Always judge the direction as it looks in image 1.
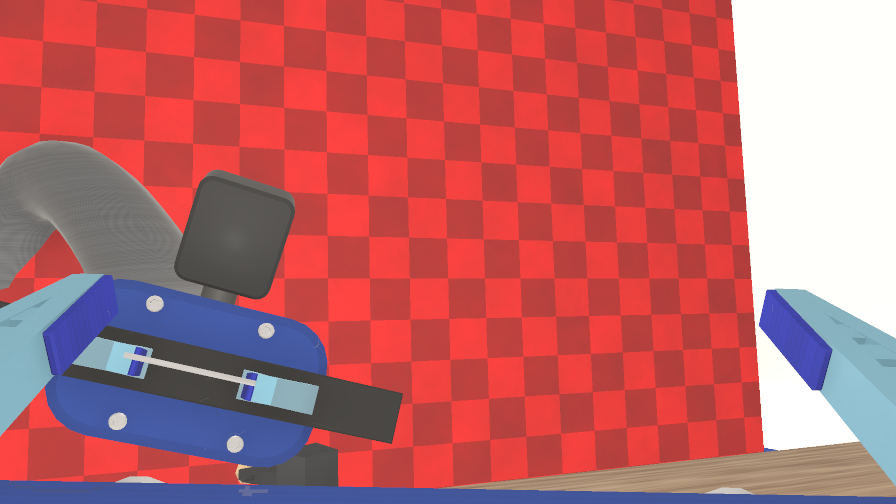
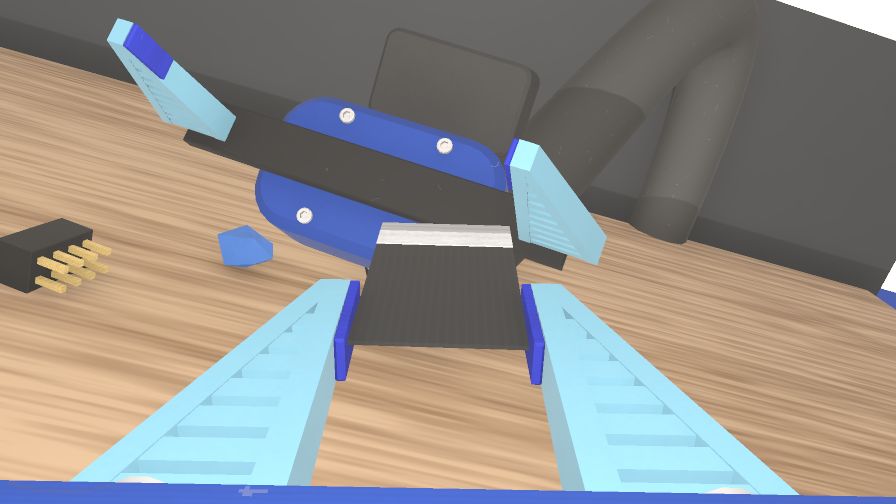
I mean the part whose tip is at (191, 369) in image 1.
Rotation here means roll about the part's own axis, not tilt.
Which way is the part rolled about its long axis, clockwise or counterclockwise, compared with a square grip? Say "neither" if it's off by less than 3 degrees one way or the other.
neither
